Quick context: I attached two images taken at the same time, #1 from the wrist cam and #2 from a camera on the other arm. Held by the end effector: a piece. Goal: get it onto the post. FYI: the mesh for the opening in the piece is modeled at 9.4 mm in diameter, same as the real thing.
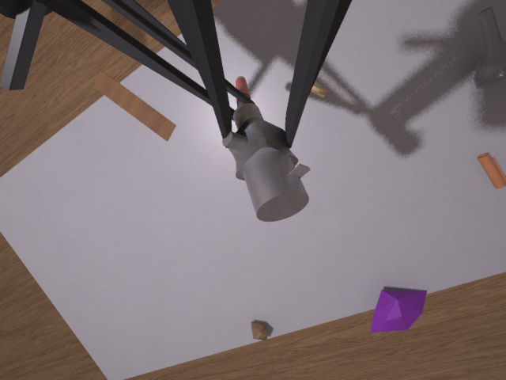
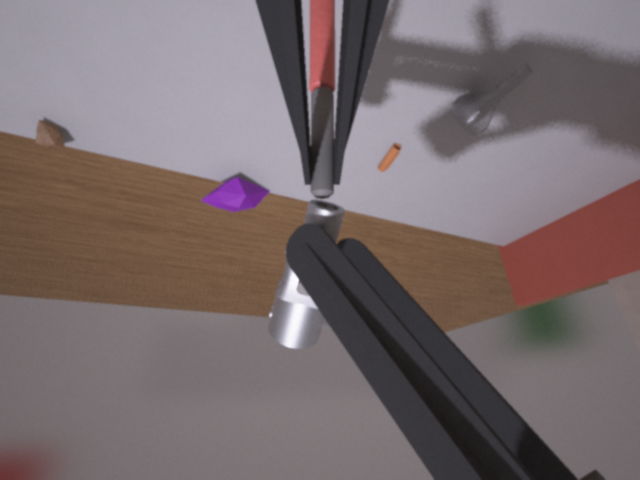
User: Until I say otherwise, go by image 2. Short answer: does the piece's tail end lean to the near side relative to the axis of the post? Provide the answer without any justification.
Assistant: no

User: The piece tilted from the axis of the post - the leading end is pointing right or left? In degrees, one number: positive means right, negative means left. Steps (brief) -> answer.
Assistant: Leading end at (327, 205)
50 mm back along its center line: (298, 314)
If it were straight, that would be at (327, 340)
The difference has a component of 31.3 px left
At about 2.51 px/mm, that's 31.3 / 2.51 = 12.5 mm
Its tail end leans asin(12.5 / 50) = 14° that way, so its leading end points right
Answer: +14

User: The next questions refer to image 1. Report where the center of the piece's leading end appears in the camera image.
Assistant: (246, 114)

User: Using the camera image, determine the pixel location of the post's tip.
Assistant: (246, 116)

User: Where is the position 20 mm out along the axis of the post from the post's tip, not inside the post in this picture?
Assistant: (247, 127)

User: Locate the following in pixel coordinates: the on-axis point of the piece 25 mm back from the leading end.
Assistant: (259, 148)

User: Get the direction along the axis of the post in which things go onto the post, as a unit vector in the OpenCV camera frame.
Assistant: [-0.07, -0.49, 0.87]

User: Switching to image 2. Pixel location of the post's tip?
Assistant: (322, 197)

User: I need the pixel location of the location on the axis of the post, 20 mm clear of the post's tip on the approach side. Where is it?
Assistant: (322, 248)

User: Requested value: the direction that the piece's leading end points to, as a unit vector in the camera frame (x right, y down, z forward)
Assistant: [0.25, -0.91, -0.34]

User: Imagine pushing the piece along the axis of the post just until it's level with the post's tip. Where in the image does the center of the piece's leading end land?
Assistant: (327, 196)

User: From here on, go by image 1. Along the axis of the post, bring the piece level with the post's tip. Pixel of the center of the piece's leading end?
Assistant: (246, 112)

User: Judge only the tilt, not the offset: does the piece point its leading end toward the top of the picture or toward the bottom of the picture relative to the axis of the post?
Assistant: up
